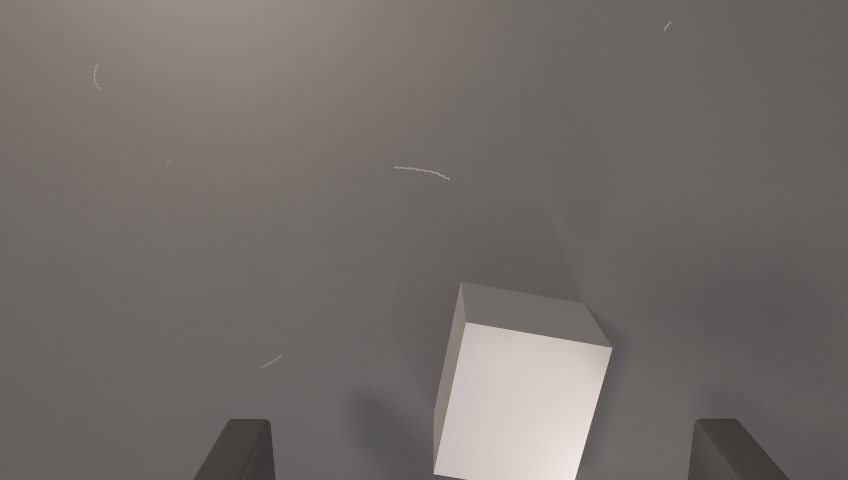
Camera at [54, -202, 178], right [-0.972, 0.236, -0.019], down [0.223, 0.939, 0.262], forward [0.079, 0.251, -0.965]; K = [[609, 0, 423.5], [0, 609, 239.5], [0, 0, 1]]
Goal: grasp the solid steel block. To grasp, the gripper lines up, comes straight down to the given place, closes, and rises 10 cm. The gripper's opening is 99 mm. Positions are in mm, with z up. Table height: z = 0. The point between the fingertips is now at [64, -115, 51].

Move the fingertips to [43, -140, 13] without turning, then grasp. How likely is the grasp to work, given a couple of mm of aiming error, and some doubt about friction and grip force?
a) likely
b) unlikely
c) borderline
b

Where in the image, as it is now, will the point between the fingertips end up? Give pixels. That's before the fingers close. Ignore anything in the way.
[523, 285]

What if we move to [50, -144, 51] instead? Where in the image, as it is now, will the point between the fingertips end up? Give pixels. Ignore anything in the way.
[512, 330]

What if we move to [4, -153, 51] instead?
[714, 248]

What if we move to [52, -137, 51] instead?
[510, 360]

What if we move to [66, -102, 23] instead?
[476, 436]
